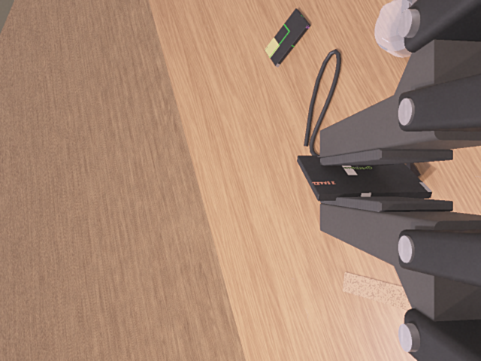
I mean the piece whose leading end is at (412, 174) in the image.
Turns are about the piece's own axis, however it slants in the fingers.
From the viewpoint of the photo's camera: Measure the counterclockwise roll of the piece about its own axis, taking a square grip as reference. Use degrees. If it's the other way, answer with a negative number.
-28
